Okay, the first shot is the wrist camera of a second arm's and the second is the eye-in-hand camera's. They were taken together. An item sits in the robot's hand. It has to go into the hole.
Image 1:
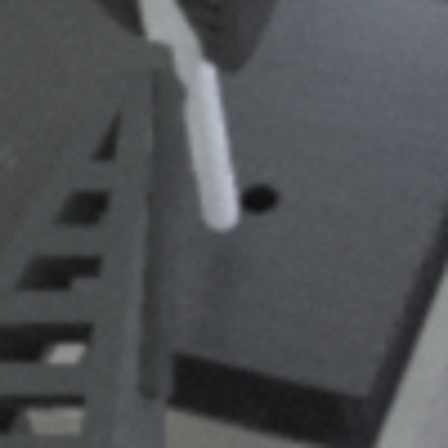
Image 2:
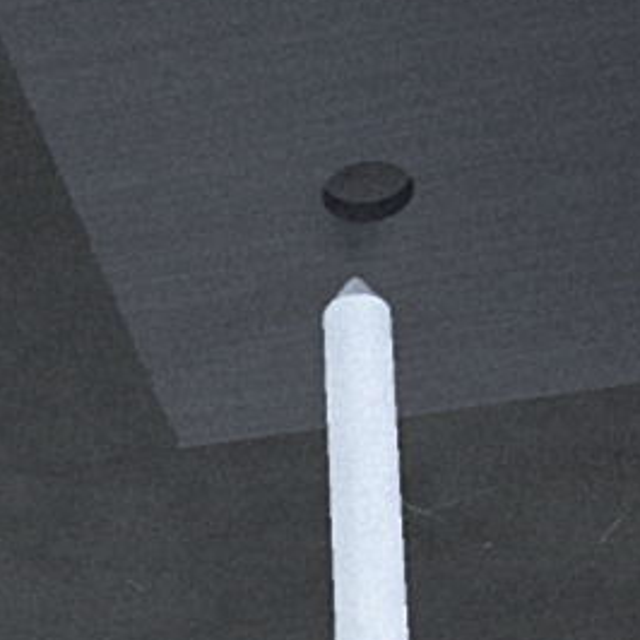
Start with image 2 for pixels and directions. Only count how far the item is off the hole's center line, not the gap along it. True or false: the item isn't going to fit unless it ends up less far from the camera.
True

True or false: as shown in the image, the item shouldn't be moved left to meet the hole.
True
